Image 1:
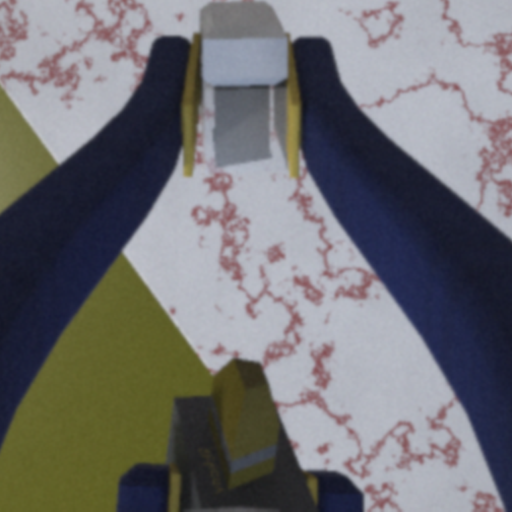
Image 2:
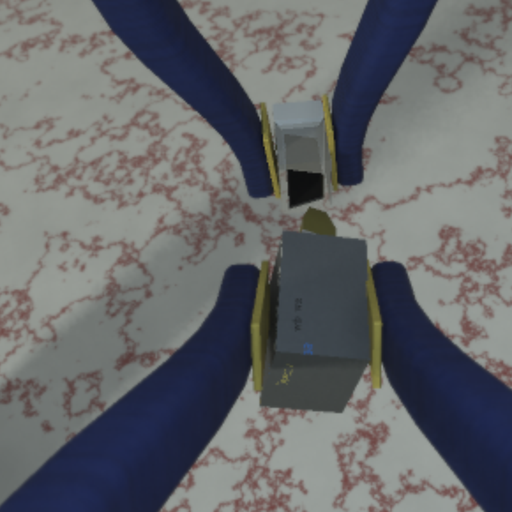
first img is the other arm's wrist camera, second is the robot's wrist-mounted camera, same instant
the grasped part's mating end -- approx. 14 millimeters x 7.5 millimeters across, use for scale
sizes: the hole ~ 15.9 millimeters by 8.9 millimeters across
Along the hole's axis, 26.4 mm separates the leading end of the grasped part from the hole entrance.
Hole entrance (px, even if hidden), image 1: x=241, y=146
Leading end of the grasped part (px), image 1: x=251, y=372
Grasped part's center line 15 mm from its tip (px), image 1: x=239, y=462
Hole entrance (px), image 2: x=306, y=188

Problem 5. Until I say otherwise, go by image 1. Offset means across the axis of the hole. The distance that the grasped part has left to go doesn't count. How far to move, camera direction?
22.5 mm away from the camera.
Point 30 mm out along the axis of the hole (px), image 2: x=319, y=285

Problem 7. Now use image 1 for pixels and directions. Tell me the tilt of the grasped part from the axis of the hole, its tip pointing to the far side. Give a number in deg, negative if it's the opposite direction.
0

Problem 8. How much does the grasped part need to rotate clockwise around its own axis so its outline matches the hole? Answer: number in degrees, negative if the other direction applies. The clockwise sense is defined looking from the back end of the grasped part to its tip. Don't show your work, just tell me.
-11

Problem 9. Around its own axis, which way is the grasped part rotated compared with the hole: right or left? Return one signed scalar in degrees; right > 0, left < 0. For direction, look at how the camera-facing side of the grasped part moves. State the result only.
11
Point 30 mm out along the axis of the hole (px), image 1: x=242, y=307
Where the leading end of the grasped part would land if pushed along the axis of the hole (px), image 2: x=303, y=130
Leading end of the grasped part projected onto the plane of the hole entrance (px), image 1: x=251, y=207

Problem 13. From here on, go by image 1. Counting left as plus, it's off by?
-1.4 mm
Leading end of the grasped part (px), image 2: x=315, y=217

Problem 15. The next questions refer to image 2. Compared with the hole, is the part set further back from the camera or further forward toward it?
Further forward

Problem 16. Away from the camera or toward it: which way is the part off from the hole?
toward
